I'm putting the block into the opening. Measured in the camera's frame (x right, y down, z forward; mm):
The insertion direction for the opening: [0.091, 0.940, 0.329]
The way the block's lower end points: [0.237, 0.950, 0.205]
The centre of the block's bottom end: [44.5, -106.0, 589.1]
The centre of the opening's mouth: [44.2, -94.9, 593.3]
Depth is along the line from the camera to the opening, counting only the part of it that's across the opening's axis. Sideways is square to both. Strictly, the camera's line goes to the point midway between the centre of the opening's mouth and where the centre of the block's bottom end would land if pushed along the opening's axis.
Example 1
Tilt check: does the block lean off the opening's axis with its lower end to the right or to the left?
Right
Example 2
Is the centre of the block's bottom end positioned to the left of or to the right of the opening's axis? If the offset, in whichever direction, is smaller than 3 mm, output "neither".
neither
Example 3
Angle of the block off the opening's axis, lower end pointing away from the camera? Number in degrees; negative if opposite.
-6
